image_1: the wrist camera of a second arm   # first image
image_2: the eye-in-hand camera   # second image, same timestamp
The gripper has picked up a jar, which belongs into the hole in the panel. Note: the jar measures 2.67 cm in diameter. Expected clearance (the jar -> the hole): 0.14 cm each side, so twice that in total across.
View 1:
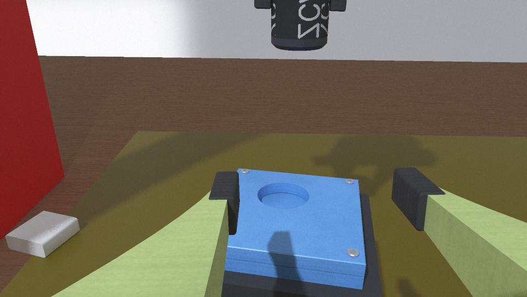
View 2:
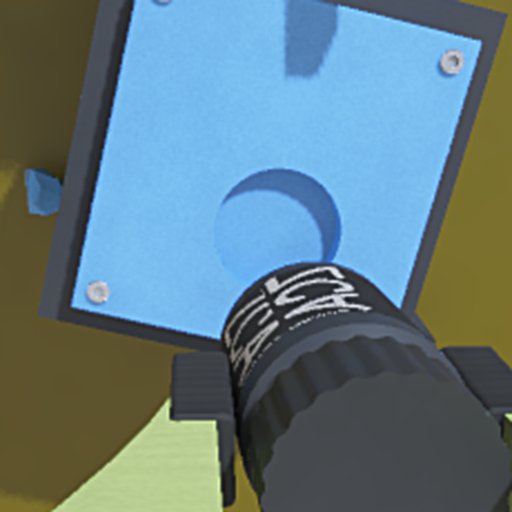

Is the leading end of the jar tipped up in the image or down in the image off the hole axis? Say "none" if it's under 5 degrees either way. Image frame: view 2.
none
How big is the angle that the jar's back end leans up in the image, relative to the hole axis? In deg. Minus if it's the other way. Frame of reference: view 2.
1
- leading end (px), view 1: (298, 46)
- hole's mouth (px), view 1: (283, 195)
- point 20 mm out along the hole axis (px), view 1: (284, 163)
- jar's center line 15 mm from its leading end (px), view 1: (299, 13)
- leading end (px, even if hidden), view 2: (307, 346)
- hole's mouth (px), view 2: (277, 232)
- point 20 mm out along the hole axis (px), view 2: (288, 251)
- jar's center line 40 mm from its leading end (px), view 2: (370, 459)
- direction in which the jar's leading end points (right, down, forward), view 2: [-0.05, -0.27, 0.96]
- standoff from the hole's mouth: 8.17 cm
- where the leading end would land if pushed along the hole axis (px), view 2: (257, 233)
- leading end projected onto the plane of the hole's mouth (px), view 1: (291, 194)
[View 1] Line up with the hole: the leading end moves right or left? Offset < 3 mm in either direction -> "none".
left
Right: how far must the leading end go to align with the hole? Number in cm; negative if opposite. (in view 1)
-0.45
